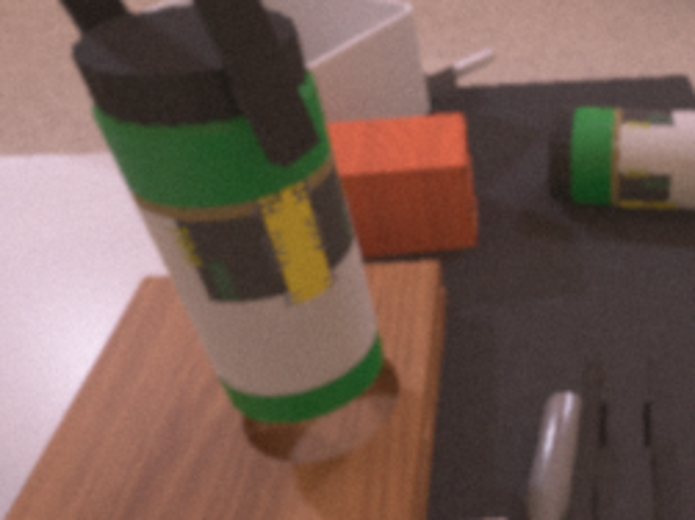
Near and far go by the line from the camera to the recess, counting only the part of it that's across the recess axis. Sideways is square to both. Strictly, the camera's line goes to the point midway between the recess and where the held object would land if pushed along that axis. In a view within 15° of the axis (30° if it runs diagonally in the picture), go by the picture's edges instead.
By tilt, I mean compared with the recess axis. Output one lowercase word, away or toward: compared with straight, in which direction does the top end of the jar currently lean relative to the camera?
away

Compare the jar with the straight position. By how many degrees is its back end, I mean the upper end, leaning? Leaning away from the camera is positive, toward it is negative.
+2.3°

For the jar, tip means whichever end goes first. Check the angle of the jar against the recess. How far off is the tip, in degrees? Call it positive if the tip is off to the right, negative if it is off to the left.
-2.2°
